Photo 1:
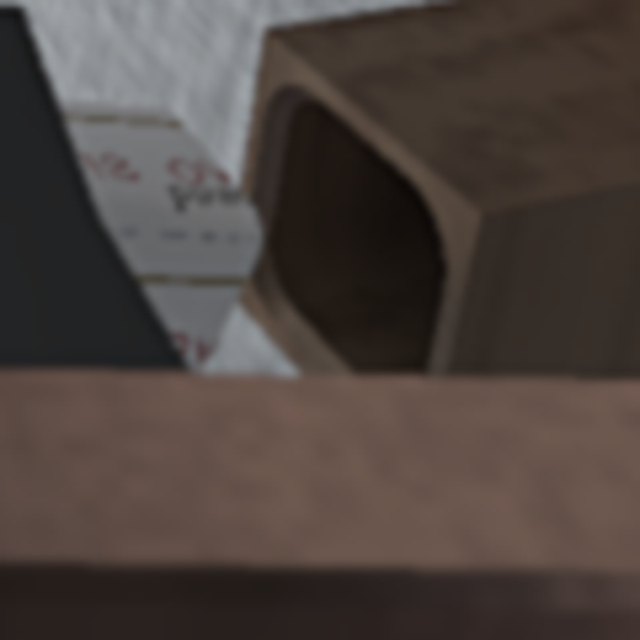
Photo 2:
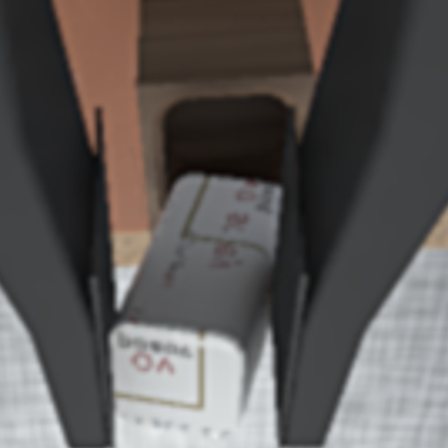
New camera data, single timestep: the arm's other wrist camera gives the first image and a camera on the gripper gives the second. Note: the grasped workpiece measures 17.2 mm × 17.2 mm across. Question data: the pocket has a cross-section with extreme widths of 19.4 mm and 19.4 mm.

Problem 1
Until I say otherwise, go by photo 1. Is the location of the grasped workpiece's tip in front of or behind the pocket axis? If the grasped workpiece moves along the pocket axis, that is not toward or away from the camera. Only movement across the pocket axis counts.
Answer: Behind

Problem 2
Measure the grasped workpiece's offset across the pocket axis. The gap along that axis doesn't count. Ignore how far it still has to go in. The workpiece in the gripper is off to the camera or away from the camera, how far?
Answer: Away from the camera, 3.4 mm.

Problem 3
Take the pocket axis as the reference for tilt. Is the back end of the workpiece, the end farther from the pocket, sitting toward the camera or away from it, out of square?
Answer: Toward the camera

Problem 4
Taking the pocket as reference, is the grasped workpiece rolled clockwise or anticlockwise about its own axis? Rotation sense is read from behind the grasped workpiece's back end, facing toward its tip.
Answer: Clockwise

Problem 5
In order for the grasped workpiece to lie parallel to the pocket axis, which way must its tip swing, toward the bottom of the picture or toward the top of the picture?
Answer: Up

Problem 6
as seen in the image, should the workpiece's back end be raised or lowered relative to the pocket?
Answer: it should be lowered.

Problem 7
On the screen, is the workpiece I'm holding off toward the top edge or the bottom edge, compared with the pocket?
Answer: top
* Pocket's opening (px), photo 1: (337, 255)
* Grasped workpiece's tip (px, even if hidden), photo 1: (172, 244)
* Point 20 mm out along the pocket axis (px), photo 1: (99, 303)
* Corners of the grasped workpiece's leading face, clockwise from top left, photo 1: (156, 94), (271, 226), (188, 403), (85, 260)
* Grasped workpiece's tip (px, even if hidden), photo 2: (232, 231)
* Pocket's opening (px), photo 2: (228, 162)
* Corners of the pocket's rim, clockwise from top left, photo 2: (158, 104), (294, 96), (293, 215), (168, 222)
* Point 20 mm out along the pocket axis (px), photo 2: (233, 236)
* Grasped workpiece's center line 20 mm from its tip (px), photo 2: (201, 313)
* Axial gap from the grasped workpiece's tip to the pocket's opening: 11.3 mm
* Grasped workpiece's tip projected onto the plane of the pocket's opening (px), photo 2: (229, 189)
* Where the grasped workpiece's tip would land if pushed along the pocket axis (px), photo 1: (301, 219)
